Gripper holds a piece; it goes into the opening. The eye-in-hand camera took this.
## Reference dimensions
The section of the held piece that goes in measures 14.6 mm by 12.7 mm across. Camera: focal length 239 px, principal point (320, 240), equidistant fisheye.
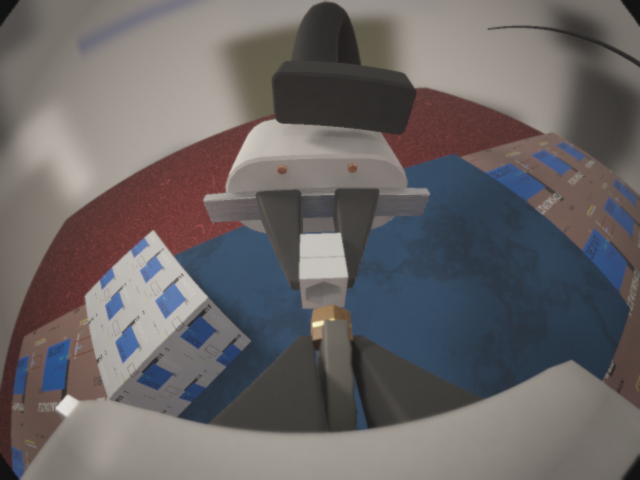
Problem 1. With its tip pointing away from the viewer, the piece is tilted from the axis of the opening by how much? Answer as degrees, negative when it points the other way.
0
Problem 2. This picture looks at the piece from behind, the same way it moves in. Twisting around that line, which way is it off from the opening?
Clockwise.
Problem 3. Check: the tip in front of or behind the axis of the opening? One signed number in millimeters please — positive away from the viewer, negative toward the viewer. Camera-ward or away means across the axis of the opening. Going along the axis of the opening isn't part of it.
2.5
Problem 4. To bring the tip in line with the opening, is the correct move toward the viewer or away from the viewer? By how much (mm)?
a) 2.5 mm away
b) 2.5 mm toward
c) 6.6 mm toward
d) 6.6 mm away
b
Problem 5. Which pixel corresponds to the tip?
(330, 315)
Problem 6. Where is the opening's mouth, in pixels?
(323, 294)
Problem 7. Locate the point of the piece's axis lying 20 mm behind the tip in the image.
(332, 369)
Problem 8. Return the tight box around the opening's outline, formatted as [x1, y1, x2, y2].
[305, 282, 342, 305]
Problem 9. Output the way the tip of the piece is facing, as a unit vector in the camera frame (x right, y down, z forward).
[-0.02, -0.65, 0.76]
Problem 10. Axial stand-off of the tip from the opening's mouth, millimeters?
7.6 mm
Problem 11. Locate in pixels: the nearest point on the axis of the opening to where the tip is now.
(324, 311)
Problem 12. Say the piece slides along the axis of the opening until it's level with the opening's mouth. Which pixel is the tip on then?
(328, 297)
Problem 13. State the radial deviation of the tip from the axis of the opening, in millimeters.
3.1
